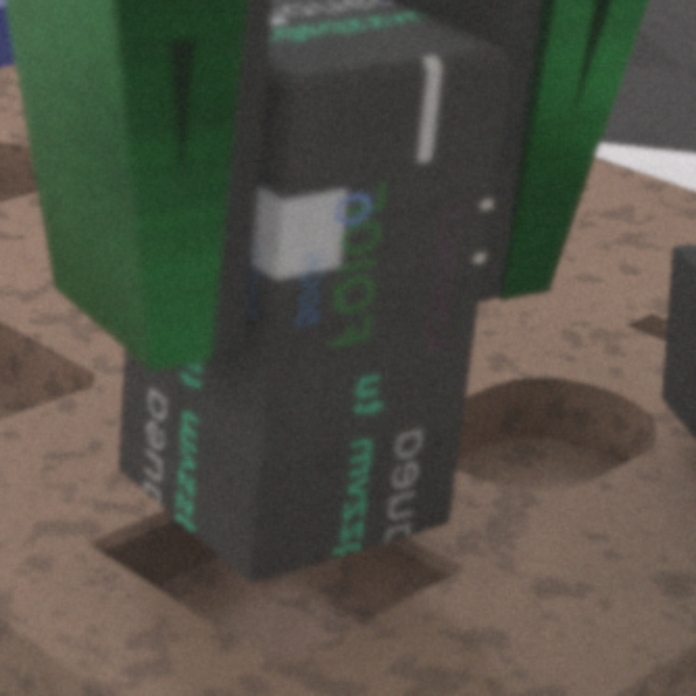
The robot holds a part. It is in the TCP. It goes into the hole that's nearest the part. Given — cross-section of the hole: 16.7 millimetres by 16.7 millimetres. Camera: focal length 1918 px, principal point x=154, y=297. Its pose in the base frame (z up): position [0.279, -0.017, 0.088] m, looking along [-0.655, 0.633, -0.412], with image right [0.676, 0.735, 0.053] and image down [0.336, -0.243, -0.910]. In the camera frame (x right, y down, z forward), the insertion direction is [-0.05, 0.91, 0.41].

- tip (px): x=280, y=502
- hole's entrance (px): x=275, y=556
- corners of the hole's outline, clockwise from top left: x=100, y=544, x=273, y=469, x=451, y=567, x=278, y=658
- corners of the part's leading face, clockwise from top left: x=129, y=478, x=304, y=432, x=435, y=528, x=252, y=583
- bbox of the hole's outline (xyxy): [100, 469, 451, 658]
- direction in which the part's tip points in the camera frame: [-0.05, 0.91, 0.41]
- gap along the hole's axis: 0.41 cm
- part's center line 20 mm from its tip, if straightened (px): x=306, y=223
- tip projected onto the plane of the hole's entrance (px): x=275, y=556
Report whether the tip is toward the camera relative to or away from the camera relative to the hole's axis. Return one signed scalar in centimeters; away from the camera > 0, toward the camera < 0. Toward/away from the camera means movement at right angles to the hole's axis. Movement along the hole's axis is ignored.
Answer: 0.00
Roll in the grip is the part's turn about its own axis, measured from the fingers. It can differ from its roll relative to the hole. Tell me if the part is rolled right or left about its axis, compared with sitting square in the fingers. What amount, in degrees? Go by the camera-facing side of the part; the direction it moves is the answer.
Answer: right, 3°
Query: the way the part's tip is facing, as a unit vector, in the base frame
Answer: [0.00, 0.00, -1.00]
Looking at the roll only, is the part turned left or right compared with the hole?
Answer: left
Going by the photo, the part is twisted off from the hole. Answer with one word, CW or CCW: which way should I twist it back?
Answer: CCW
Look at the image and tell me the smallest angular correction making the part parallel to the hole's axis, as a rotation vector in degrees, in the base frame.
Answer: [0, 0, 0]
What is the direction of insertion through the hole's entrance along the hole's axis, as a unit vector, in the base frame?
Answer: [0.00, 0.00, -1.00]
